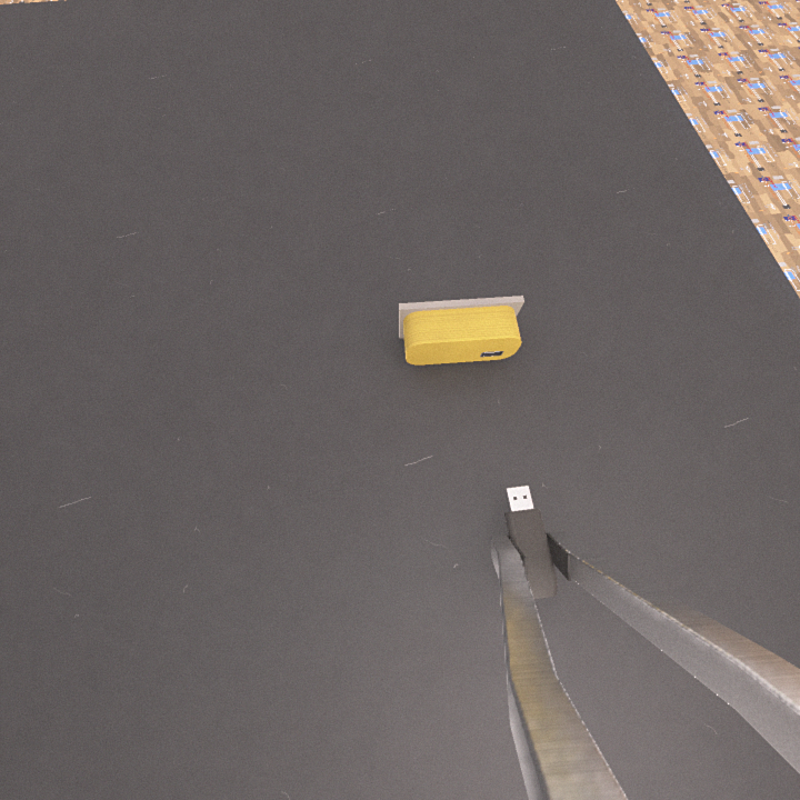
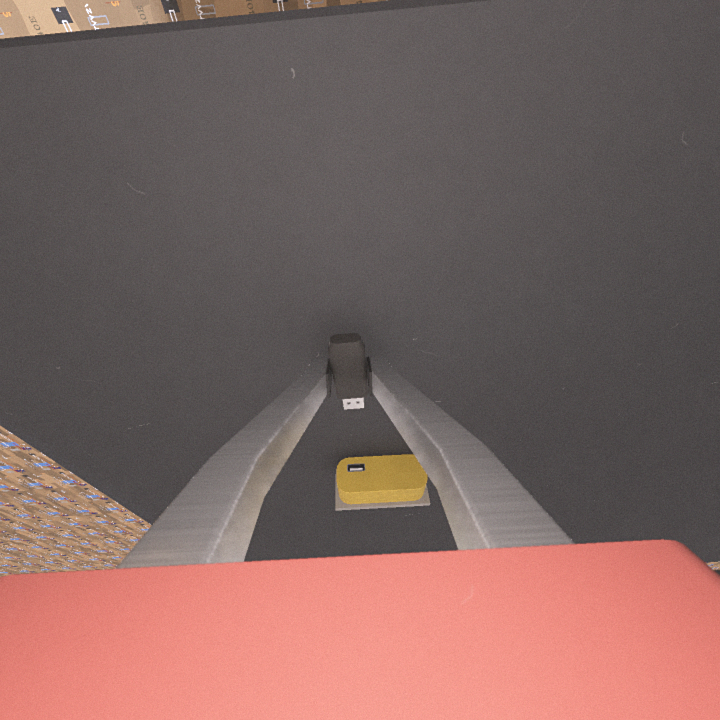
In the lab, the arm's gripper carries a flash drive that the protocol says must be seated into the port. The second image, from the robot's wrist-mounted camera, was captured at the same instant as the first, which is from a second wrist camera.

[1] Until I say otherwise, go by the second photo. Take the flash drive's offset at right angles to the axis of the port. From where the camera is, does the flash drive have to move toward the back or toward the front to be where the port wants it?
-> back
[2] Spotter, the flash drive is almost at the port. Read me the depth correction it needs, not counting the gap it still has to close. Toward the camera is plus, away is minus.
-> -3.5 mm
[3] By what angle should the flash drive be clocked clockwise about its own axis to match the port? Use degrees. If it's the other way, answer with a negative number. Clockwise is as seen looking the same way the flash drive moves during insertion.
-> 0
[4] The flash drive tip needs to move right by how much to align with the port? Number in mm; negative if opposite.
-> -1.3
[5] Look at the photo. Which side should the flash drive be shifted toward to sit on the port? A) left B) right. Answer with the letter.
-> A
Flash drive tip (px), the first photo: (516,487)
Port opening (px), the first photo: (491,353)
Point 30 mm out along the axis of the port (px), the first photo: (500,398)
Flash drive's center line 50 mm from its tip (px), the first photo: (540,590)
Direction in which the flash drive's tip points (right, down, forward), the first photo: [-0.12, -0.93, 0.34]
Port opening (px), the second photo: (356,467)
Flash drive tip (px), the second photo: (354,405)
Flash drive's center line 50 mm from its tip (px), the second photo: (345,342)
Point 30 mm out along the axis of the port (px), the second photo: (354,447)
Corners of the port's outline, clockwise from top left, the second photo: (348,464), (364,464), (364,470), (348,471)
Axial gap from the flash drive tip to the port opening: 82.7 mm
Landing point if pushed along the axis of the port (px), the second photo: (358,471)
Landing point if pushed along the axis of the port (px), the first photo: (490,351)
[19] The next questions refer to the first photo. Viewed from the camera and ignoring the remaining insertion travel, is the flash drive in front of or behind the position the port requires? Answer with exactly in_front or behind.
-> in_front
